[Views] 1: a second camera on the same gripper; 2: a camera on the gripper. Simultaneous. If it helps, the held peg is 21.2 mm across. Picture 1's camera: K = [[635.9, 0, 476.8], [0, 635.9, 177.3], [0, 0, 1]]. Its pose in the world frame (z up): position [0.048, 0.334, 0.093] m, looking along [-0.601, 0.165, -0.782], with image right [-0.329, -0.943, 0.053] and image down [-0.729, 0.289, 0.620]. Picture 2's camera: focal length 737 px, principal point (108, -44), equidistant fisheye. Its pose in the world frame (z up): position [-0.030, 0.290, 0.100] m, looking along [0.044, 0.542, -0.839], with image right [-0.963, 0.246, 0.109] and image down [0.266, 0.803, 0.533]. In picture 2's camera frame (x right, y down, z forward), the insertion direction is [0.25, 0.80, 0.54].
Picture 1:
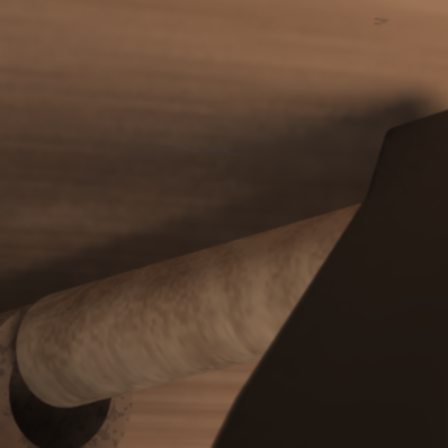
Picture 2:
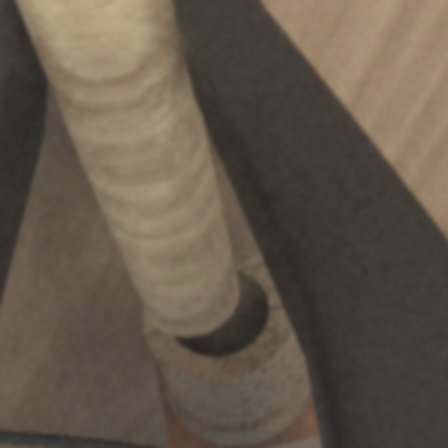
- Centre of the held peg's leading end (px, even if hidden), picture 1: (59, 351)
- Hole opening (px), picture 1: (64, 388)
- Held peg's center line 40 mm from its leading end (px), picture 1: (249, 298)
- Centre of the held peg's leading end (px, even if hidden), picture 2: (192, 298)
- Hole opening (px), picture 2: (218, 311)
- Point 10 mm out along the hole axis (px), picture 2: (212, 290)
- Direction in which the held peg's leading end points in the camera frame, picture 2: [0.23, 0.80, 0.55]
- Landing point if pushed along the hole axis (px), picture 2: (192, 299)
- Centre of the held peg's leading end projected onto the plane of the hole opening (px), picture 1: (57, 351)
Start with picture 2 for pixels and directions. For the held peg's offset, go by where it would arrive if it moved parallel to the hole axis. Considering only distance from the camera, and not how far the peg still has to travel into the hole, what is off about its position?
It is too far from the camera
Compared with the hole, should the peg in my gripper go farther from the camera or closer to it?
It should go closer to the camera.
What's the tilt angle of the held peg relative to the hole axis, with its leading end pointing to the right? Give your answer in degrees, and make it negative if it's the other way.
-1
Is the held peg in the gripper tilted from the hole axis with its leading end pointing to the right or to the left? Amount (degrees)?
Left, 1 deg
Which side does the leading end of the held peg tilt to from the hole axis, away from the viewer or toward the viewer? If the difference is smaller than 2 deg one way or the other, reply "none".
none
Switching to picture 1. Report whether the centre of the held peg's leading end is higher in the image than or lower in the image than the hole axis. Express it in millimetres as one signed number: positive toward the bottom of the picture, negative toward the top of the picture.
-7
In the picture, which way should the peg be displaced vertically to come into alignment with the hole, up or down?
Down
